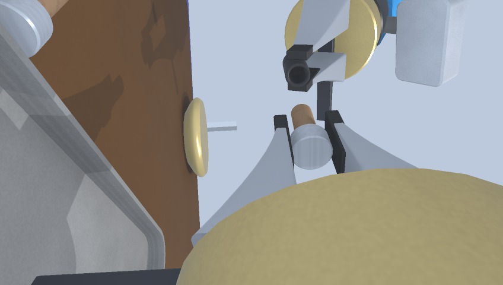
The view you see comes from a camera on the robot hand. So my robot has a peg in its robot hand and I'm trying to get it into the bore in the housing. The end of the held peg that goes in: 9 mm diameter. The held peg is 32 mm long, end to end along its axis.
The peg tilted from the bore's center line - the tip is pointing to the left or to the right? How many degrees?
0°

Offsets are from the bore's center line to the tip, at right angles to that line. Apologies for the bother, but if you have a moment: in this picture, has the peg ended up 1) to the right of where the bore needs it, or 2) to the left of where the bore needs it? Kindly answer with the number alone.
2

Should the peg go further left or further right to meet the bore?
right
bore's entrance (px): [297, 75]
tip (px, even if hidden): [300, 111]
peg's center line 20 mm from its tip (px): [307, 135]
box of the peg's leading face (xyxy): [293, 105, 307, 118]
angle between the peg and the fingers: 0°
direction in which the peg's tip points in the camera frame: [0.01, -0.55, 0.83]
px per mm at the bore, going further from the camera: 1.7
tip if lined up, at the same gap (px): [309, 111]
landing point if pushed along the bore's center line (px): [291, 75]
